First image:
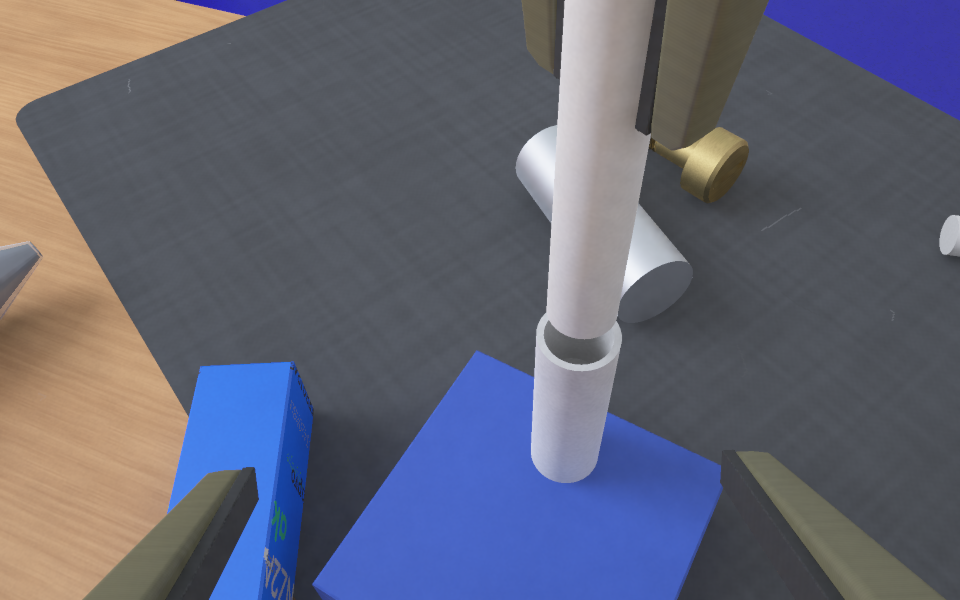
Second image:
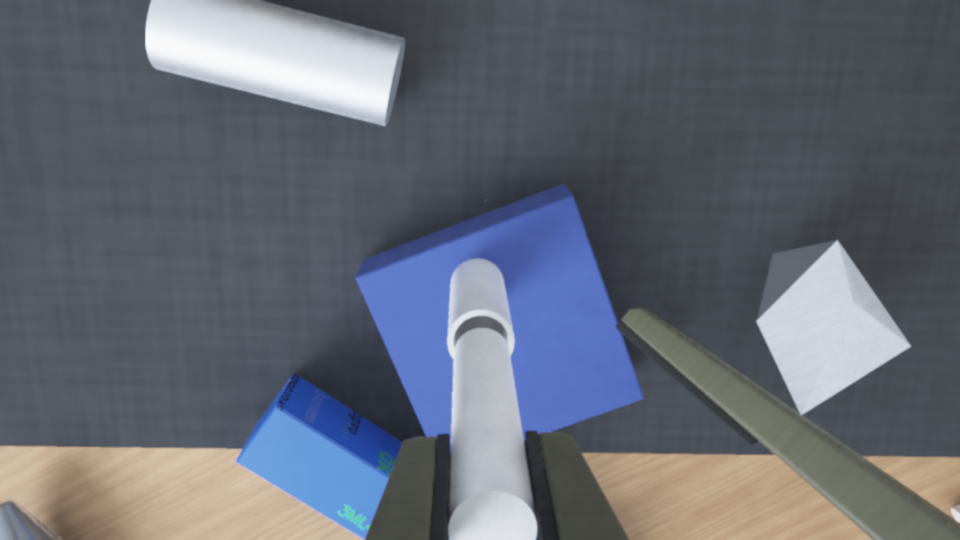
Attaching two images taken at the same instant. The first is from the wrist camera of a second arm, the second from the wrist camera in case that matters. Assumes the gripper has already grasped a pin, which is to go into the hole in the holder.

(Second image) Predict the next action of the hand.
It's lined up and straight, so slide it straight in.
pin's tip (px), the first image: (581, 310)
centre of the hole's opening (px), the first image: (578, 335)
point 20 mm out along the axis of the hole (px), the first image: (587, 262)
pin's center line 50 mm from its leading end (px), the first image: (612, 59)
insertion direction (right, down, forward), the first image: [0.03, 0.61, 0.79]
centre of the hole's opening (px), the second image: (480, 341)
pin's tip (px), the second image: (481, 353)
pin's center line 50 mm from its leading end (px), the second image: (489, 474)
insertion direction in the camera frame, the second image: [-0.03, -0.27, 0.96]
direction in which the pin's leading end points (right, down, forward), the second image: [-0.03, -0.27, 0.96]
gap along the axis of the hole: 0.0075 m
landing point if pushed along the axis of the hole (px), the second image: (480, 341)
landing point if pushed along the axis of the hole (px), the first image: (578, 335)

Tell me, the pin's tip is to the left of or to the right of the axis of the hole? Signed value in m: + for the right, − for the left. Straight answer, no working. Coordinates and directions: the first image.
0.0000
